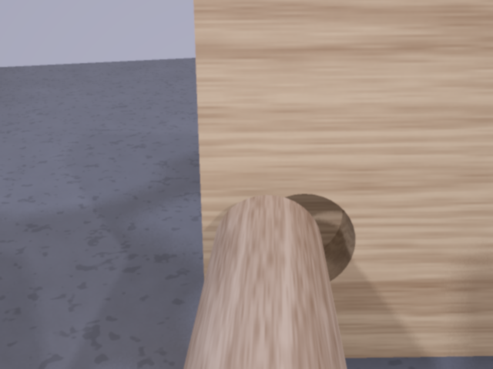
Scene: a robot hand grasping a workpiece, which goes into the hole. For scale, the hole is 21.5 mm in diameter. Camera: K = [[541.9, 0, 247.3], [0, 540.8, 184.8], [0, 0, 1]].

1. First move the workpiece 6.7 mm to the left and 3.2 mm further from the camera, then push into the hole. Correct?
Not yet. That move goes the wrong way. Swing the workpiece's rear end 3 degrees to the right, pivoting on its tip. Shift the workpiece 6.7 mm to the right and 3.2 mm further from the camera. Then push it straight in.
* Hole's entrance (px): (302, 243)
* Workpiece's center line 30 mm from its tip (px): (266, 329)
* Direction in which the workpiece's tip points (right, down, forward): [0.04, -0.34, 0.94]
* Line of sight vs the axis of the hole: 26 degrees
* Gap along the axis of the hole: 2.6 mm
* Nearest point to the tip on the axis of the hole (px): (304, 248)
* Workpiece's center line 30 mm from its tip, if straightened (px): (277, 329)
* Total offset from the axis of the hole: 7.4 mm
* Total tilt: 3 degrees
